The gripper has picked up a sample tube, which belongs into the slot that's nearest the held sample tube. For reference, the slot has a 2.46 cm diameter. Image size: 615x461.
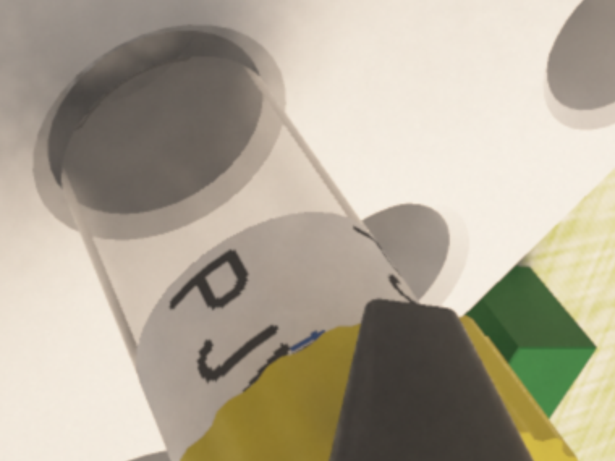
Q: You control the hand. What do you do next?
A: It's lined up and straight, so push it straight in.
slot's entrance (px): (166, 136)
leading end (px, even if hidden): (170, 144)
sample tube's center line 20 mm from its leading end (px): (242, 275)
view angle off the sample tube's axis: 44°
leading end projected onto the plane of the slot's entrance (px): (166, 136)
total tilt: 0°
